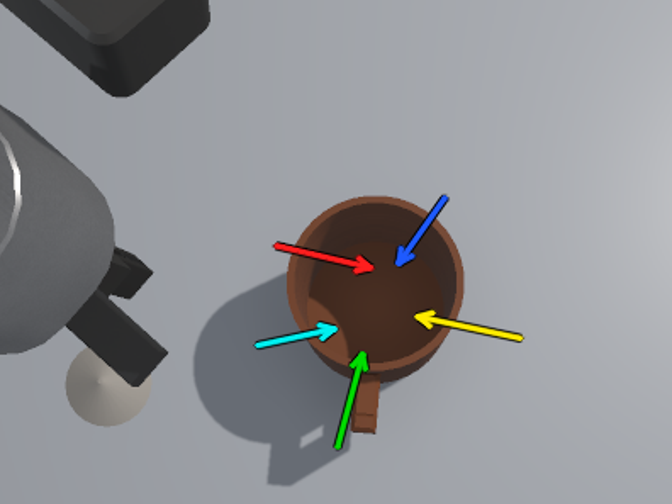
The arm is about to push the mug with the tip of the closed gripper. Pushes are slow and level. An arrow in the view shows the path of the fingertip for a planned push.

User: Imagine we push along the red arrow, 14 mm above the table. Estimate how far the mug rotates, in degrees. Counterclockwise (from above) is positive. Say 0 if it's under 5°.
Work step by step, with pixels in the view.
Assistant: The push goes from (276, 245) to (370, 267).
In the view, it goes mostly right.
The center of mass is at (374, 310). Projected to the push's height, it's at (374, 316).
The push's line passes above the center of mass.
Pushing right, above the center of mass, turns it clockwise.
Answer: -28
